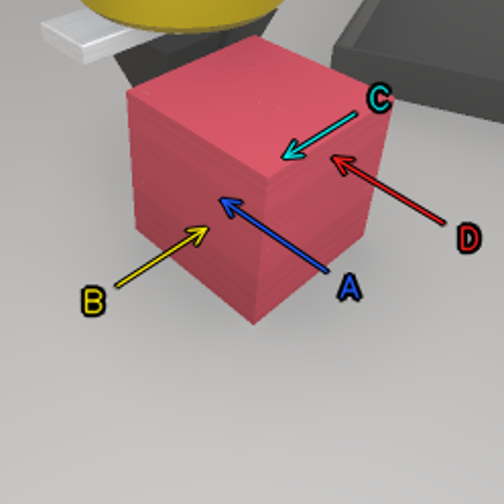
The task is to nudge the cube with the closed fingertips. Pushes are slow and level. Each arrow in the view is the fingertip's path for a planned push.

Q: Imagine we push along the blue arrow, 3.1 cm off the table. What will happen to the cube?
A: It slides, and turns clockwise by about 20° (seen from above).
